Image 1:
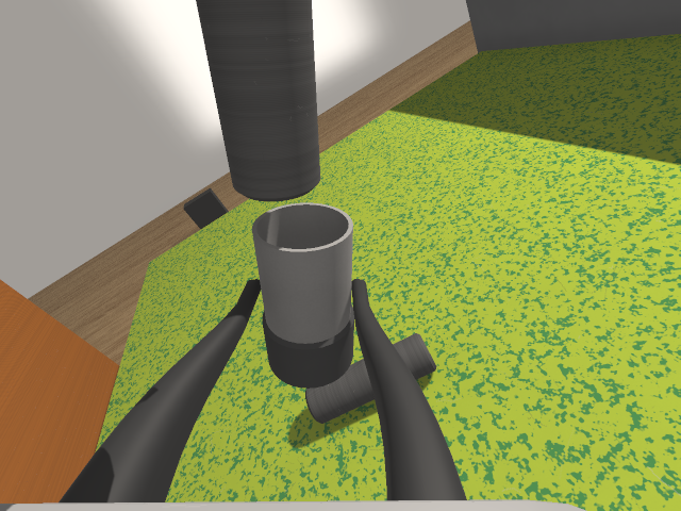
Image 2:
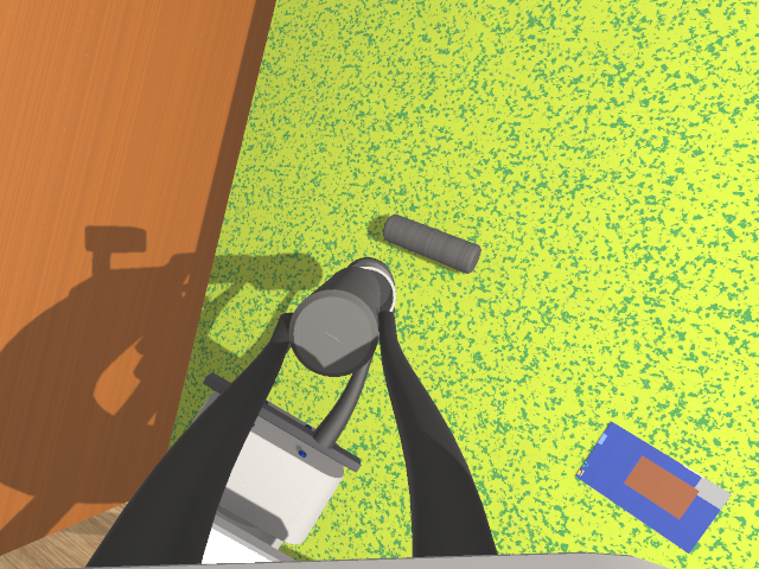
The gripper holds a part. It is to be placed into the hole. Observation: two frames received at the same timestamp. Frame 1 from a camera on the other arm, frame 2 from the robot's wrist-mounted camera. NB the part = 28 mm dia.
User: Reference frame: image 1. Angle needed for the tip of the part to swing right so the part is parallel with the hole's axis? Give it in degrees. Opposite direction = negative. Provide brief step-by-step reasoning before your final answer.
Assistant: Tip at (278, 185)
30 mm back along its center line: (265, 84)
If it were straight, that would be at (267, 84)
The difference has a component of 2.3 px left
At about 3.64 px/mm, that's 2.3 / 3.64 = 0.6 mm
Its back end leans asin(0.6 / 30) = 1° that way, so its tip points right
=> -1
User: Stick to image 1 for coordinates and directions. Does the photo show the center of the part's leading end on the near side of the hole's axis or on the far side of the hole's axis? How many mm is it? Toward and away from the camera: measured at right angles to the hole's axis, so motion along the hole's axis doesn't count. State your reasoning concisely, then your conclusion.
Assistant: Tip at (278, 185), hole at (303, 224)
Gap along the axis ≈ 14.0 mm
Pushed straight in, it lands at (281, 223)
Its miss has a component of 2.5 px to the far side
Scale that way ≈ 1.38 px/mm
Offset = 2.5 / 1.38 = 1.8 mm
=> Far side, 1.8 mm
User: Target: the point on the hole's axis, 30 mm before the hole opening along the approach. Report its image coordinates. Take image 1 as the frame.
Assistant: (297, 136)
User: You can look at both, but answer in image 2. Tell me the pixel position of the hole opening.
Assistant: (365, 296)
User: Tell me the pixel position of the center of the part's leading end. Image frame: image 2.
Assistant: (354, 292)
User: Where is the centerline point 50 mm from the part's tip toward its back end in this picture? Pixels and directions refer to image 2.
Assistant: (345, 309)
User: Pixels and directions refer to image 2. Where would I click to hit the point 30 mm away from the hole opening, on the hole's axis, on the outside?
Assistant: (364, 306)
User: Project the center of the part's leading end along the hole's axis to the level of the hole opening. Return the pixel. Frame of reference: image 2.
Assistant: (355, 288)
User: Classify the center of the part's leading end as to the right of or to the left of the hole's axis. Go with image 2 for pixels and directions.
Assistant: Left
